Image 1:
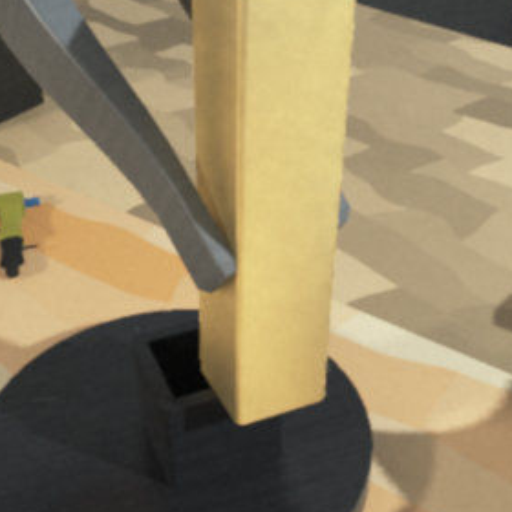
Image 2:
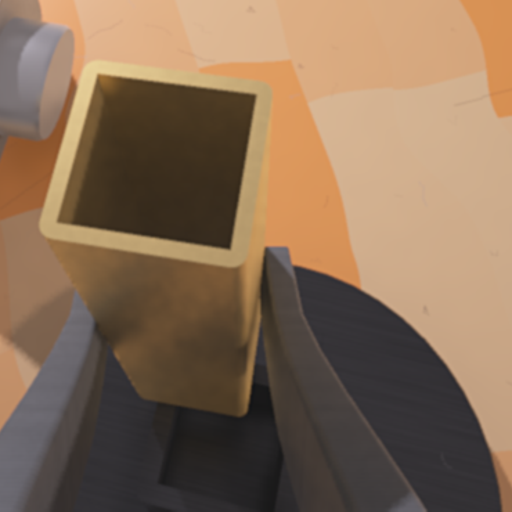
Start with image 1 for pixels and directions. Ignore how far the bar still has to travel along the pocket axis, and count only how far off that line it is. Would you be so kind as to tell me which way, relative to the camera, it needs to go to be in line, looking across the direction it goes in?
Away from the camera
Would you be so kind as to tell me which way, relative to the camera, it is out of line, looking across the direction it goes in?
Toward the camera
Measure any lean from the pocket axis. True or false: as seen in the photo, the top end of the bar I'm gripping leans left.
False
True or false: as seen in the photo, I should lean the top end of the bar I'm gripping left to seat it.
True
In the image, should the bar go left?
Yes
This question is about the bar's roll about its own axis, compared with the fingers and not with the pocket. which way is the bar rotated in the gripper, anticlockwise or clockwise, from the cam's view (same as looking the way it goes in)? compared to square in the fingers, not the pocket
clockwise
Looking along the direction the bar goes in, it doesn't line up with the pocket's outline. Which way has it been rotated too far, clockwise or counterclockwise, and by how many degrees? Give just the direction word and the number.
counterclockwise 3
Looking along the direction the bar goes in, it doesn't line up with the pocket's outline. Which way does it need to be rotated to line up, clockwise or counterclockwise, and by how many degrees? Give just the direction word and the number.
clockwise 3
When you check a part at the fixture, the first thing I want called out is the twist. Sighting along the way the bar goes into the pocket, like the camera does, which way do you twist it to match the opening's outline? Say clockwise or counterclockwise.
clockwise
